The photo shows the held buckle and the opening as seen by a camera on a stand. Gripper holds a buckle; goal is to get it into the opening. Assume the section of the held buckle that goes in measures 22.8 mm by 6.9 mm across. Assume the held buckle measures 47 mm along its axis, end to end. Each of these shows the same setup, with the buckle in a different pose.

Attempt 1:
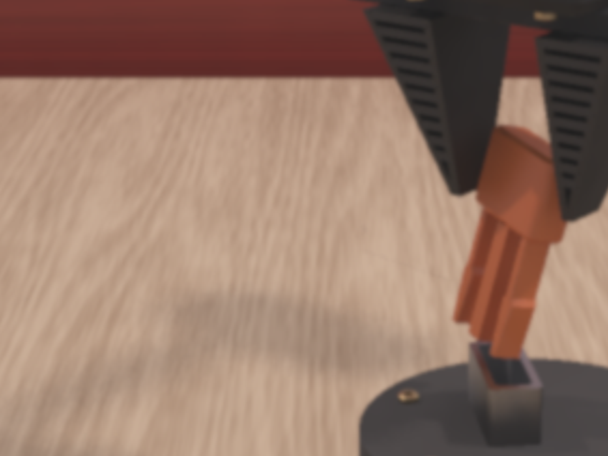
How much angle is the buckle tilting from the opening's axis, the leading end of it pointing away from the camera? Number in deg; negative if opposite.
-3
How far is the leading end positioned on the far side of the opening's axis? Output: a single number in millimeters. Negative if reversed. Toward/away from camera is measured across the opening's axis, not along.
6.7
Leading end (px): (485, 338)
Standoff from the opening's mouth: 3.2 mm

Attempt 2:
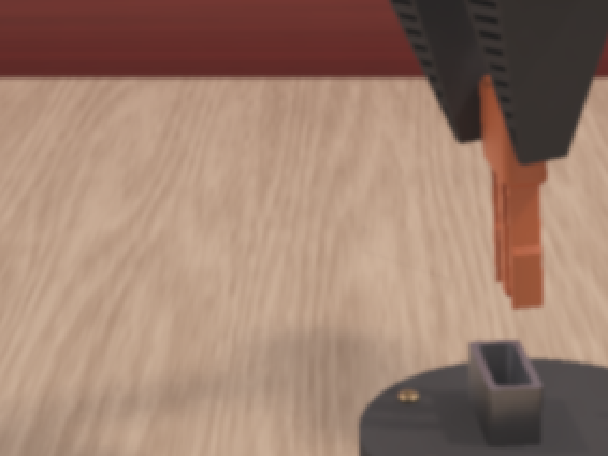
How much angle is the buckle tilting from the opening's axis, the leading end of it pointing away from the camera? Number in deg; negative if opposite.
-1
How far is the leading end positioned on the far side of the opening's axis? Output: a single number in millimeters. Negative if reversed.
1.1
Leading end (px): (519, 292)
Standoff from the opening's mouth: 16.5 mm
